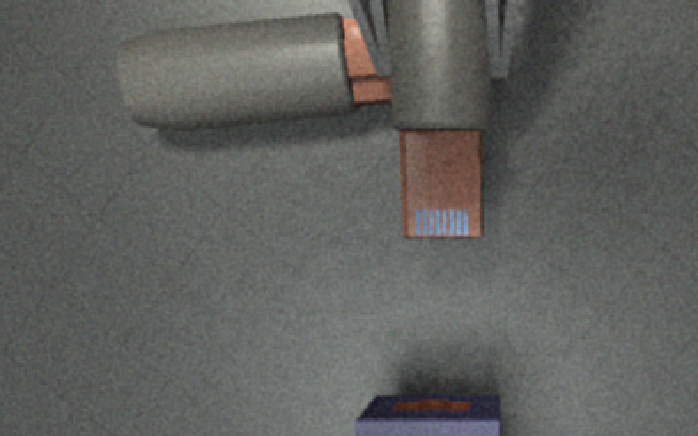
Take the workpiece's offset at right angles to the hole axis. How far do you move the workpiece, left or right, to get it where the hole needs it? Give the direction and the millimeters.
2.5 mm left
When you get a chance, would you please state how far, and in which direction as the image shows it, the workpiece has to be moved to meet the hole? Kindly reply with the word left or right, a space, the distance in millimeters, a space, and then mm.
left 2.5 mm
